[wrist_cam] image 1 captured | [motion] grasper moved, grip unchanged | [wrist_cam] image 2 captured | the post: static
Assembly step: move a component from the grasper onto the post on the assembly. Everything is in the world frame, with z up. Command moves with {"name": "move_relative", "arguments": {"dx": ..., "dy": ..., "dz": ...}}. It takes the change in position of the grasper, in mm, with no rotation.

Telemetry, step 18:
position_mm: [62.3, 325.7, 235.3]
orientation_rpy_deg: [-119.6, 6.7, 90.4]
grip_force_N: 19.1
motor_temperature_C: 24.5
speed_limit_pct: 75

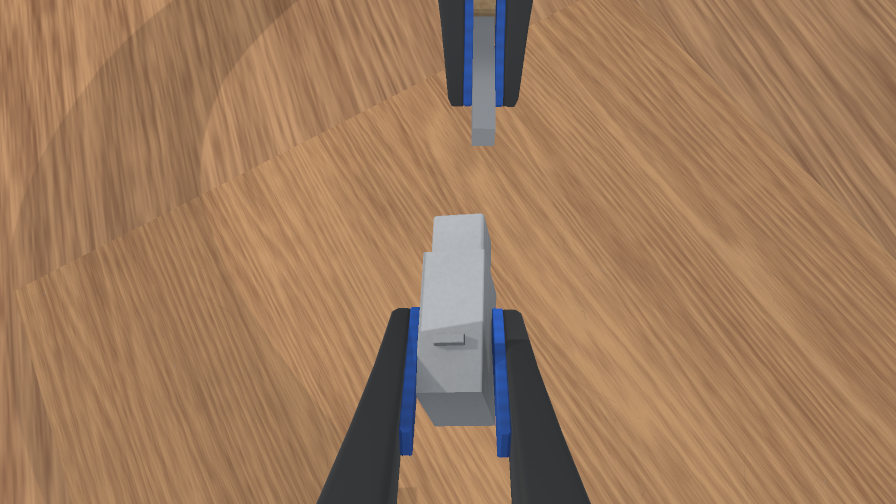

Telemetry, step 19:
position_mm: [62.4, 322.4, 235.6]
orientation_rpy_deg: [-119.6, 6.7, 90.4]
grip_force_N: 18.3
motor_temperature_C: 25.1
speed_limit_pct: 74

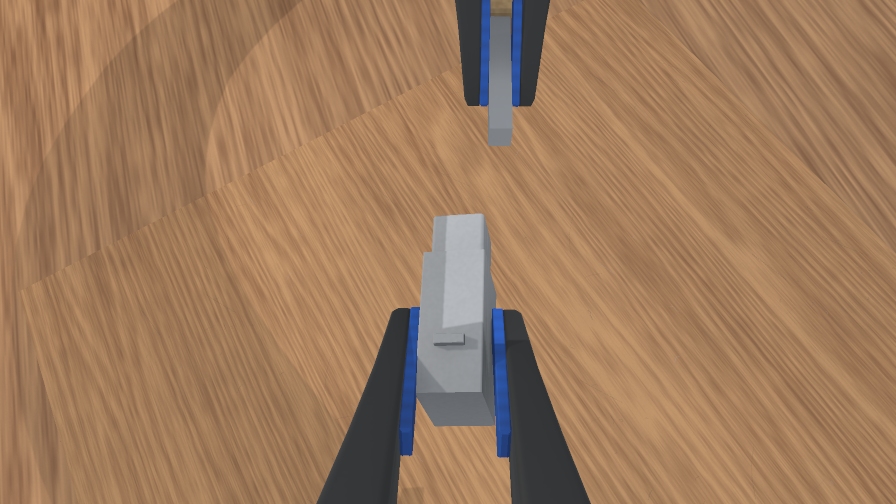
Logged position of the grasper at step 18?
[62.3, 325.7, 235.3]

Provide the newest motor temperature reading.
25.1 C

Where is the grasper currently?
[62.4, 322.4, 235.6]
